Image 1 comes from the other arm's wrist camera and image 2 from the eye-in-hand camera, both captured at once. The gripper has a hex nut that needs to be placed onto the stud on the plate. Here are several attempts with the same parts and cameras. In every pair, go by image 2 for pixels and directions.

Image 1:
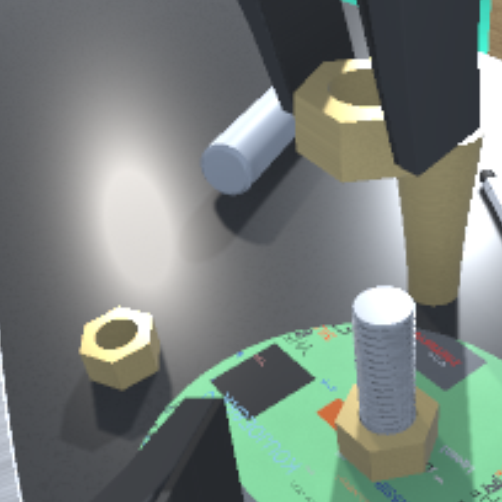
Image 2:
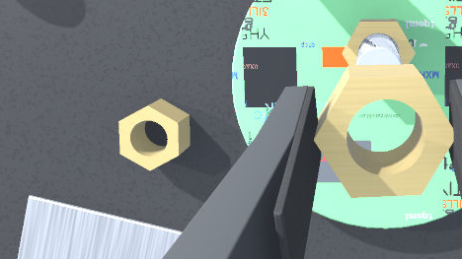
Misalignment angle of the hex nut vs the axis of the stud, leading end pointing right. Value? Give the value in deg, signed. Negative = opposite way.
-4.5

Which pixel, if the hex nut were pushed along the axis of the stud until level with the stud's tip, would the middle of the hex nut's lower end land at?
(379, 80)

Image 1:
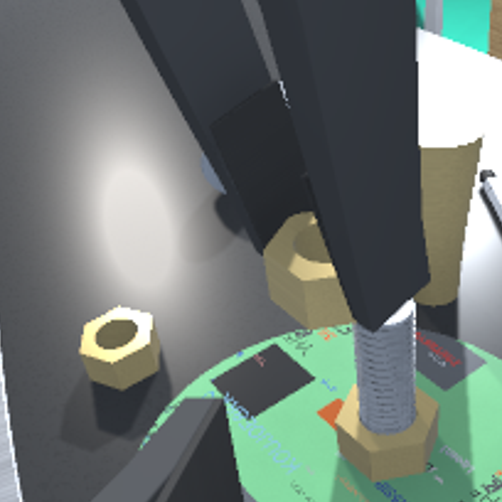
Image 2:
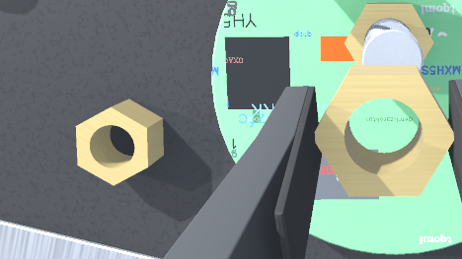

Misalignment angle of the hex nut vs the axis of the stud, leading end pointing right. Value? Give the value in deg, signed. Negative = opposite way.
0.8

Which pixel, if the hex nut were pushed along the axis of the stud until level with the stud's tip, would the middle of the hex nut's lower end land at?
(383, 108)

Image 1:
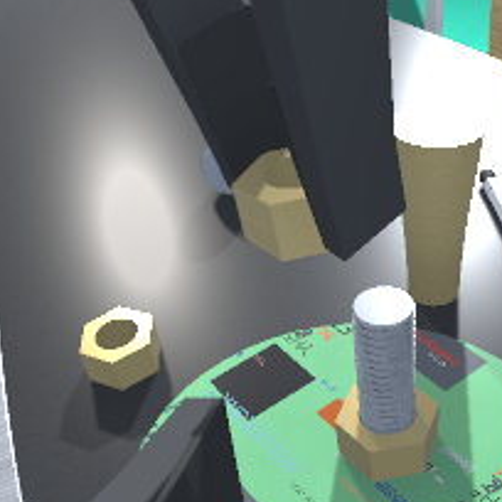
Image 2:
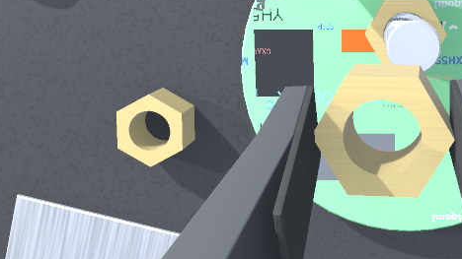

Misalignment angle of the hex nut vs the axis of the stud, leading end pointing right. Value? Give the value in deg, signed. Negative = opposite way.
6.1

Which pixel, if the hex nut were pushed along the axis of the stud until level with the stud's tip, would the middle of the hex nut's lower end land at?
(385, 94)

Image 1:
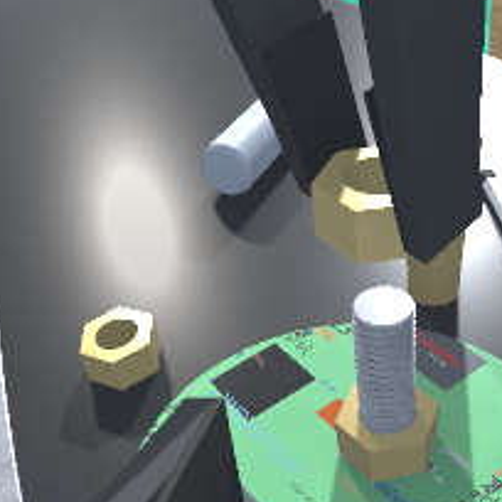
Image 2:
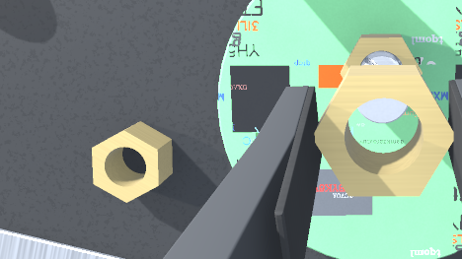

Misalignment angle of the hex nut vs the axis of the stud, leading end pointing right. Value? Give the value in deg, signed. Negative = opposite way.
0.0

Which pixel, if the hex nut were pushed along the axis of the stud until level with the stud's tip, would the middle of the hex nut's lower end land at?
(382, 97)

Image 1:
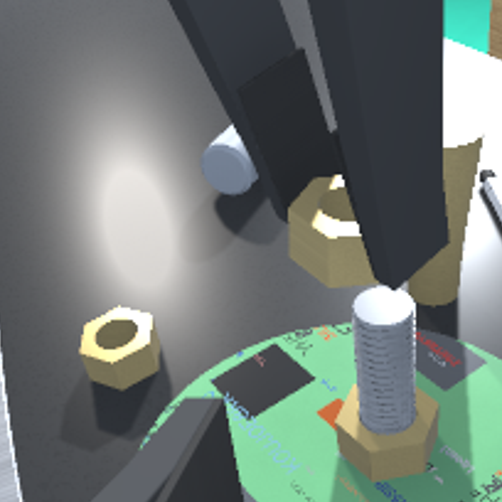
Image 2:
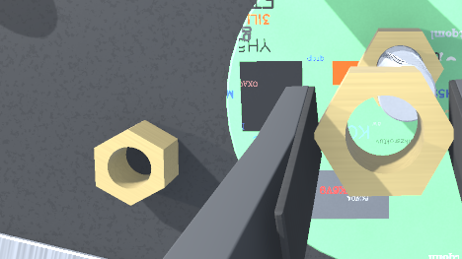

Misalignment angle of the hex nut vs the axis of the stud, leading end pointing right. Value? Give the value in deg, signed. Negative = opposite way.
-1.5

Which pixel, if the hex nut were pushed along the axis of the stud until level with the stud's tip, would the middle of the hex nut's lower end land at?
(382, 106)

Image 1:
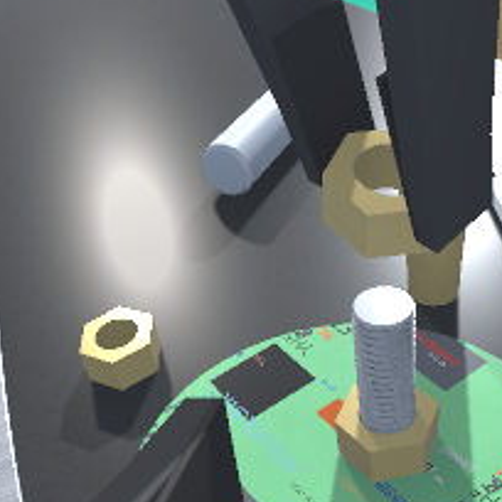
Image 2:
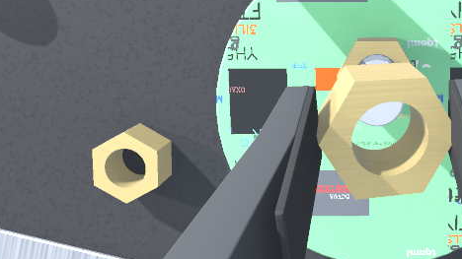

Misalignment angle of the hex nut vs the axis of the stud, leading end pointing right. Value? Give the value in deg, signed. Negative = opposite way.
-12.2

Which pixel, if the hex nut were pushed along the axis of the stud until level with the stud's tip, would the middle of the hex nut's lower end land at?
(377, 93)
